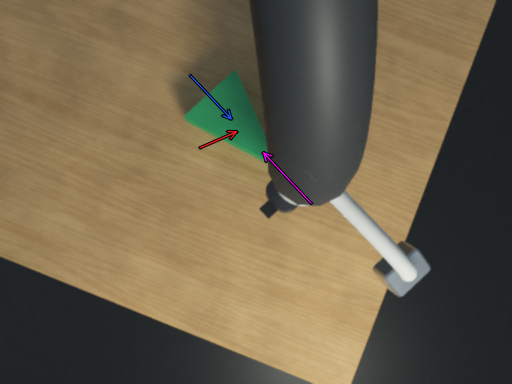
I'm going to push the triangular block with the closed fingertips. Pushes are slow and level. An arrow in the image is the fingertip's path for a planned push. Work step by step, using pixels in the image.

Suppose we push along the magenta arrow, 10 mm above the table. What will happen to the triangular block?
Center of mass: [233, 119]
Path: [311, 203] to [263, 152]
The line of the push goes through the center of mass.
That leaves almost no lever to turn it.
Answer: It slides along with almost no turn.
